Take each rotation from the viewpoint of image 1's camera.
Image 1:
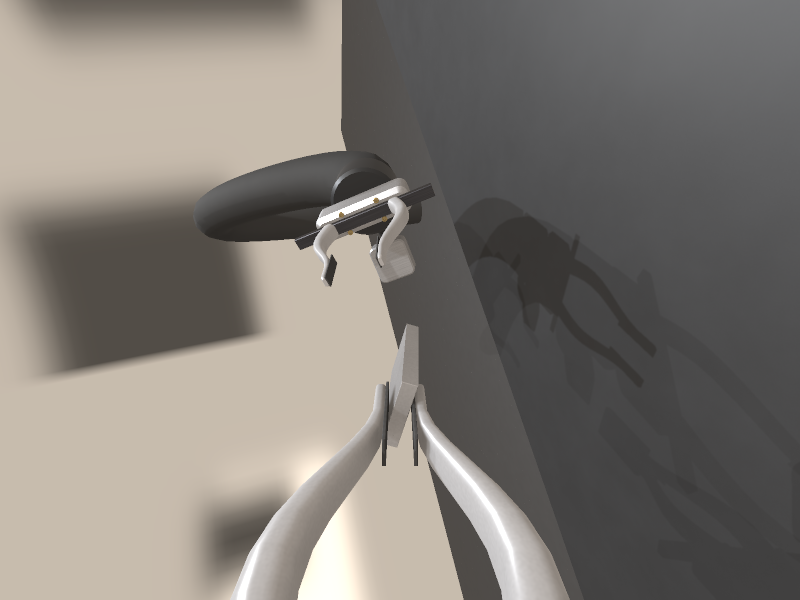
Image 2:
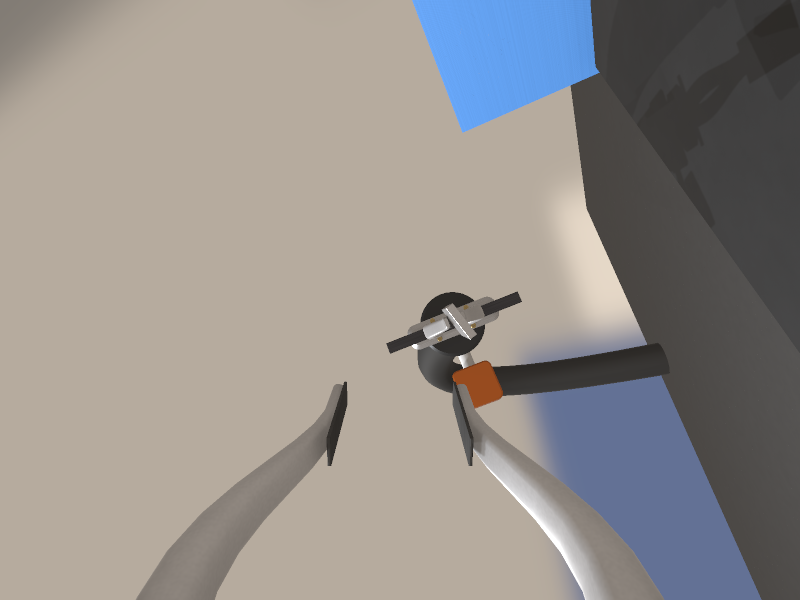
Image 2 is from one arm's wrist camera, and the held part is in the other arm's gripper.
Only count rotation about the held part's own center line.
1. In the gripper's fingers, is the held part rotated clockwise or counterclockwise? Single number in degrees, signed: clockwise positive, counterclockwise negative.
16
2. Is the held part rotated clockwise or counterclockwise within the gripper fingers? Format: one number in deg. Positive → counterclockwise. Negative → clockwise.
-16
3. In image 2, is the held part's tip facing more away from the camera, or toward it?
Toward
